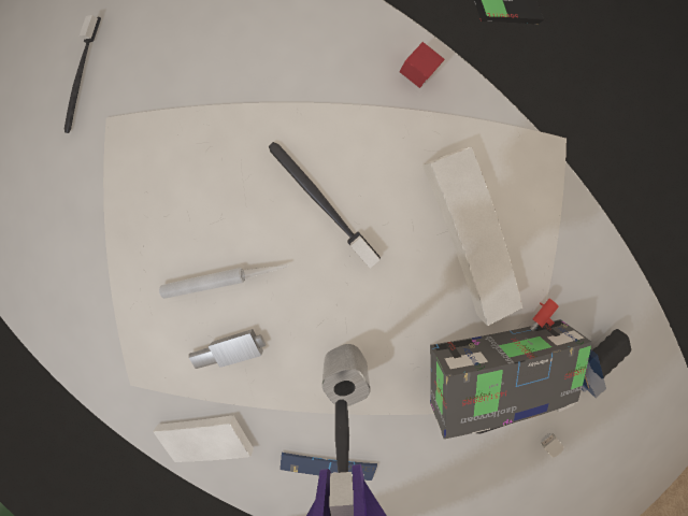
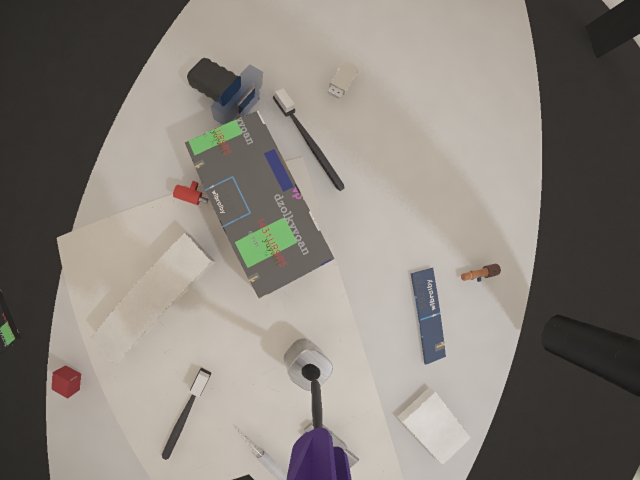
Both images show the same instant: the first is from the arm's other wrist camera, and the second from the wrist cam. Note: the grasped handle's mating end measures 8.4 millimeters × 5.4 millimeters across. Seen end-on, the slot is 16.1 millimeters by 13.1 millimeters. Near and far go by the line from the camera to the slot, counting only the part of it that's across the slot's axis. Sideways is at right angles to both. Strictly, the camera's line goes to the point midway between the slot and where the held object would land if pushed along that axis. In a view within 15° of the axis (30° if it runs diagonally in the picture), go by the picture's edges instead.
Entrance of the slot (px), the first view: x=344, y=388
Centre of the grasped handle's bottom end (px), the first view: x=341, y=401
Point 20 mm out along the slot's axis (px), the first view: x=344, y=405
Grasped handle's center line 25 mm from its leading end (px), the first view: x=341, y=419
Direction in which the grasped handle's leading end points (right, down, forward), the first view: [-0.02, -0.04, 1.00]
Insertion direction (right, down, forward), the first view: [-0.01, -0.22, 0.98]
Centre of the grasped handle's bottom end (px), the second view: x=315, y=382
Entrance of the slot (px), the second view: x=311, y=372
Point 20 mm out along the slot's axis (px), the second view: x=315, y=381
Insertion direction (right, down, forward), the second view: [-0.21, 0.08, 0.98]
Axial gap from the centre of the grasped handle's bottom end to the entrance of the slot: 16 mm
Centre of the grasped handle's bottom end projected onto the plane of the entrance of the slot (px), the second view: x=311, y=374
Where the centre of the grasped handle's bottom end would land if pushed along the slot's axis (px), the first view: x=341, y=388
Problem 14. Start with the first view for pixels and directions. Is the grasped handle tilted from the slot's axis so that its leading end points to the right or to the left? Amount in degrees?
1° left
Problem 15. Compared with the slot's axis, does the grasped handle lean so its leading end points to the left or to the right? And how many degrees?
1° left
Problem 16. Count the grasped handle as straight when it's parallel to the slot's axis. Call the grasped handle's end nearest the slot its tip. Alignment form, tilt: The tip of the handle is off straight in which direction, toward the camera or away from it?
The tip is off straight by 10° away from the camera.
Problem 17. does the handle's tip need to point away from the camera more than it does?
no
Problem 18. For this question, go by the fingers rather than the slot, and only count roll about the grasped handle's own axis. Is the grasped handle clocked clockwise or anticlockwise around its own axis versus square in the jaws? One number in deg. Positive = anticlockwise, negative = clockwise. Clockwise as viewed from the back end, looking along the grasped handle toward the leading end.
-5
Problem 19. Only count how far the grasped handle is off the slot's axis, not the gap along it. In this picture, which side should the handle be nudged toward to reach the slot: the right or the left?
It should be nudged toward the right.
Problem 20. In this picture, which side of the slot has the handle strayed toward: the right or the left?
It has strayed toward the left.
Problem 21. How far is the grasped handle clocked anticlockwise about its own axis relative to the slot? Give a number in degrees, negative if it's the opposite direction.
-23
